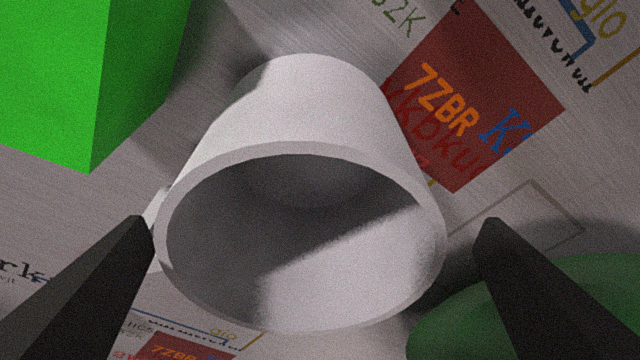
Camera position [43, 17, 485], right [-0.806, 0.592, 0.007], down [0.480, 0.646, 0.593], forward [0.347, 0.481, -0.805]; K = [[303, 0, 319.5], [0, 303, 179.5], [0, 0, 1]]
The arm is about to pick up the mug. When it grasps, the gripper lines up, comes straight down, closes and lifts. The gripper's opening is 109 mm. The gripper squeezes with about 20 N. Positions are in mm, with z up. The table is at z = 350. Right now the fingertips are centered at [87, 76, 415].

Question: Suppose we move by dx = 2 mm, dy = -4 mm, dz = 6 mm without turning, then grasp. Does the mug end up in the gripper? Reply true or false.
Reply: true

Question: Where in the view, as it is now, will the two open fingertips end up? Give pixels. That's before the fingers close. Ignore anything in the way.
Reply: [126, 242] and [477, 243]

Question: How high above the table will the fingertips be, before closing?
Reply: 71 mm
